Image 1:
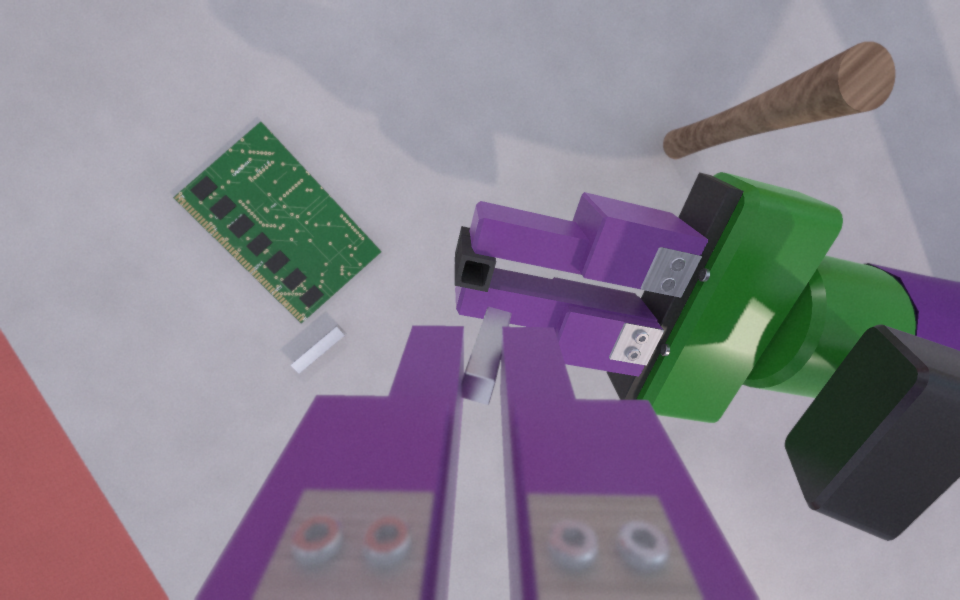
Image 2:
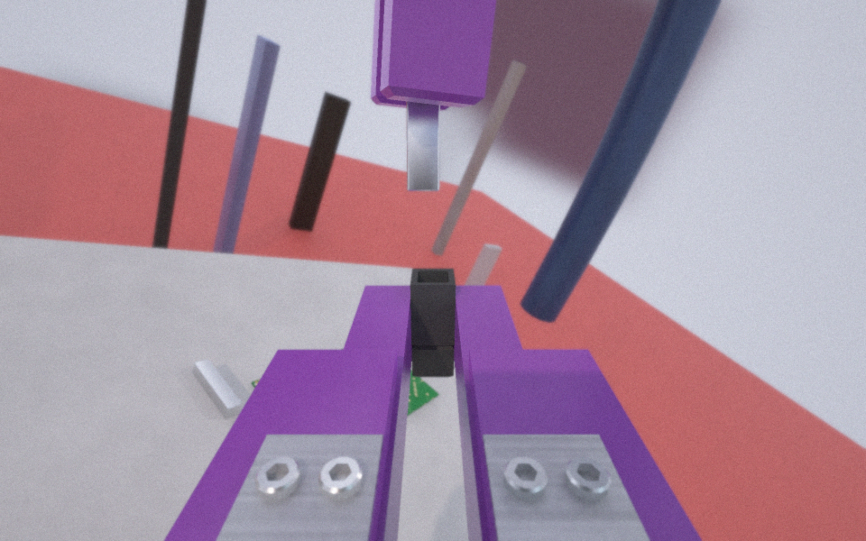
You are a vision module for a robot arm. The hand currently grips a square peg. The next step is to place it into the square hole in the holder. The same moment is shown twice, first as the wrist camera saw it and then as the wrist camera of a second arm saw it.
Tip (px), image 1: (497, 320)
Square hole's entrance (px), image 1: (475, 273)
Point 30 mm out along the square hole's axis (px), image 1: (478, 317)
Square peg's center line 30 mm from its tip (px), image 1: (480, 375)
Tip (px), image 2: (423, 191)
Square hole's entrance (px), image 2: (433, 276)
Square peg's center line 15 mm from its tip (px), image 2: (423, 127)
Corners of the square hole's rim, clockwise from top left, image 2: (417, 270), (448, 270), (449, 282), (416, 282)
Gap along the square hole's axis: 25 mm
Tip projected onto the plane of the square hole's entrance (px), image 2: (424, 285)
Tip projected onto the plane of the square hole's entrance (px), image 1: (491, 283)

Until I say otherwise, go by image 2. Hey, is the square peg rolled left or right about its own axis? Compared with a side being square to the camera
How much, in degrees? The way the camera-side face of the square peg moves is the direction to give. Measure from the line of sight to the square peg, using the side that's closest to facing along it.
0°

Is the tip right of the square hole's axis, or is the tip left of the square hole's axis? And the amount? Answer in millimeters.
Left, 2 mm

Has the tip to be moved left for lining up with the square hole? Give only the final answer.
No

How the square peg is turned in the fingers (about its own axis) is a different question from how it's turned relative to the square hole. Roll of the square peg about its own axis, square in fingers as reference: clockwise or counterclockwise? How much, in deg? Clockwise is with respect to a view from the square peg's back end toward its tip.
Clockwise, 12°

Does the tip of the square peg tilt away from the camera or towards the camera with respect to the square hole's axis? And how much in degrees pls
Towards, 13°

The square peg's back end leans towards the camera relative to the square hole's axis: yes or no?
No

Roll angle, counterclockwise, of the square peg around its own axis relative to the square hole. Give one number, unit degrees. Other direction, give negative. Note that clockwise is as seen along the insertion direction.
1

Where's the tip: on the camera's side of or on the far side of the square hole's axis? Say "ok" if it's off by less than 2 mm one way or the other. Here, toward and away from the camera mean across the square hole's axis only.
Camera's side

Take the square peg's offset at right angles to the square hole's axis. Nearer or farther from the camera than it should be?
nearer
